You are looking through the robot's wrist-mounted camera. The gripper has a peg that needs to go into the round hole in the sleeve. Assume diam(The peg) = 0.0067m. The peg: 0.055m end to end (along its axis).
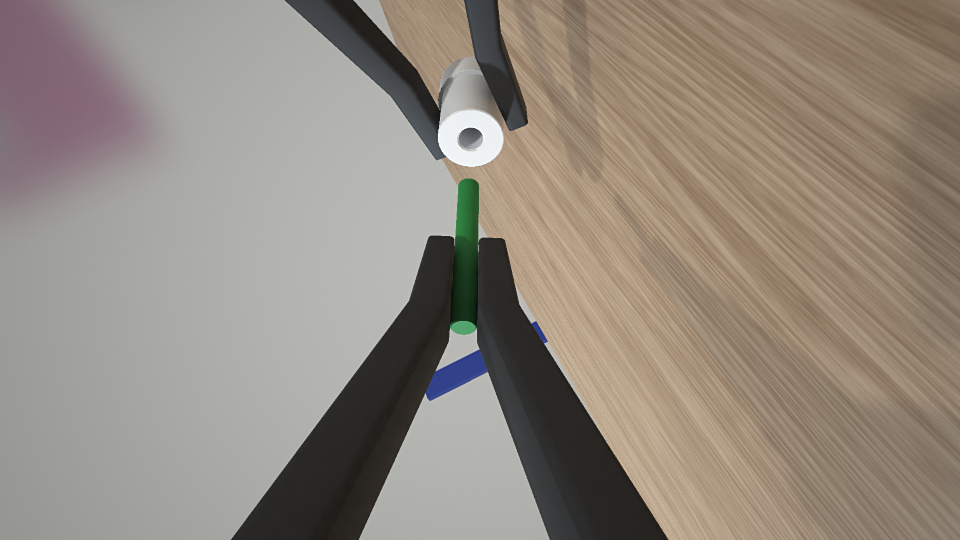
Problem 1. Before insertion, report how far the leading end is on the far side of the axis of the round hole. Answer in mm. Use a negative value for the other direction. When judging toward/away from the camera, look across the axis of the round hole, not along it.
3

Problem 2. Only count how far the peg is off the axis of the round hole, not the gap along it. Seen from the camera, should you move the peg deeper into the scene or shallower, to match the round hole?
Shallower

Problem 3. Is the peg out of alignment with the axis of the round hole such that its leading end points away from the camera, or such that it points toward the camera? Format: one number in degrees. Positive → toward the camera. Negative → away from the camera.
2

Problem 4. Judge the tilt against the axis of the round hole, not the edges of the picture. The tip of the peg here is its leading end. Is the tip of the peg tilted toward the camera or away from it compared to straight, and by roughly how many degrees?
Toward the camera, 2°
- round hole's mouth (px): (471, 139)
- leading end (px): (468, 185)
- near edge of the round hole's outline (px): (471, 128)
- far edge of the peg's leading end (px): (468, 193)
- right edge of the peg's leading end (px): (479, 186)
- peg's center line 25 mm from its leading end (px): (466, 242)
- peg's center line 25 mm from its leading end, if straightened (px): (466, 239)
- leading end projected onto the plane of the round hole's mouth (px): (470, 147)
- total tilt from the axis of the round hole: 2°
